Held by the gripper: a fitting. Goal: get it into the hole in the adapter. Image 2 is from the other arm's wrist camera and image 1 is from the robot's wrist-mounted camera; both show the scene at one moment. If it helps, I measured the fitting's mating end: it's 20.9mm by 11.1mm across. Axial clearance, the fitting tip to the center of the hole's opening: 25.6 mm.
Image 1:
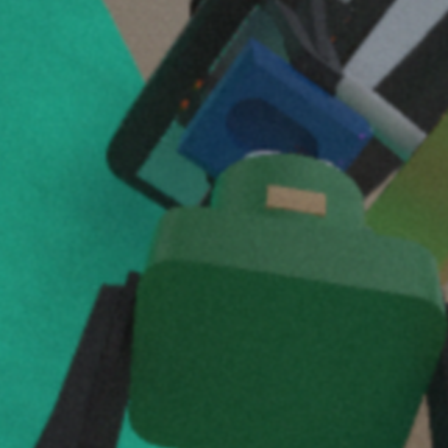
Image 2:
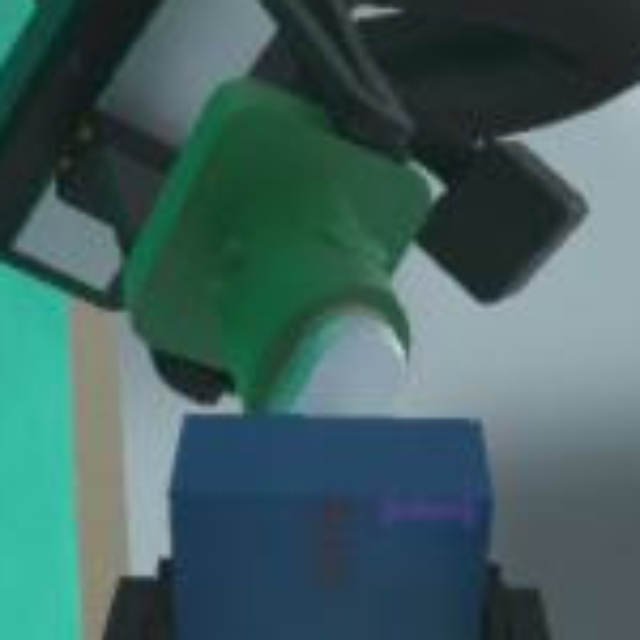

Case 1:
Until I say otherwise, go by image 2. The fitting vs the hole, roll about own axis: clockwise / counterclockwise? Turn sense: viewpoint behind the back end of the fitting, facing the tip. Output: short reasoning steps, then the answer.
Across its tip, its midline runs from (301, 473) to (380, 340)
Matched to the hole, that would run from (337, 477) to (341, 334)
So it's rolled about 27° counterclockwise
So: counterclockwise
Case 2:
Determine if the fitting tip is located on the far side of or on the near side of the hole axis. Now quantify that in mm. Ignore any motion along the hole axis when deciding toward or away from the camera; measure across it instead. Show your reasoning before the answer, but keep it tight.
Image 2: tip at (339, 408), hole at (337, 554)
Image 1: tip at (290, 181), hole at (272, 138)
Let g be the gap along the axis, d the offset away from image 2's camera, and s the offset to the right in image 2
s ≈ 0.1 mm
In image 2 it looks 16.9 mm out along the axis: 0.57 g - 0.82 d = 16.9
In image 1 it looks 2.0 mm across the axis (right is positive): -0.71 d + 0.7 s = 2.0
Solving: g = 25.7 mm, d = -2.7 mm
So: near side, 2.7 mm
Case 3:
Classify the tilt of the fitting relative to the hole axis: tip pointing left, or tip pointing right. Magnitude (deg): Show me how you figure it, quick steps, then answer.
Tip at (339, 408)
50 mm back along its center line: (269, 231)
If it were straight, that would be at (340, 247)
The difference has a component of 71.1 px left
At about 6.81 px/mm, that's 71.1 / 6.81 = 10.4 mm
Its back end leans asin(10.4 / 50) = 12° that way, so its tip points right
So: right, 12°
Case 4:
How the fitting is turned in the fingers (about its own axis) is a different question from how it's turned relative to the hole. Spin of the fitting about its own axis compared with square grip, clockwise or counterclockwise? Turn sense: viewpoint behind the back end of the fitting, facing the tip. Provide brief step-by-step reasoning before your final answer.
Across its tip, its midline runs from (301, 473) to (380, 340)
Square in the fingers, that would run from (292, 470) to (389, 344)
So it's rolled about 7° clockwise
So: clockwise
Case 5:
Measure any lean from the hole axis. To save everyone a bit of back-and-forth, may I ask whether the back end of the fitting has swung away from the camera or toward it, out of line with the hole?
Toward
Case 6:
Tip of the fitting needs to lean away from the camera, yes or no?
No
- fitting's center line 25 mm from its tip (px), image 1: (286, 258)
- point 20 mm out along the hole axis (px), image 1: (276, 164)
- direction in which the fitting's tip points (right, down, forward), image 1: [0.09, -0.63, 0.77]
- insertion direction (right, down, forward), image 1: [0.02, -0.46, 0.89]
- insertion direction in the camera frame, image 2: [-0.06, 0.62, -0.78]
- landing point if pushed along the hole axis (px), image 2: (338, 531)
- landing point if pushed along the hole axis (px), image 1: (283, 145)
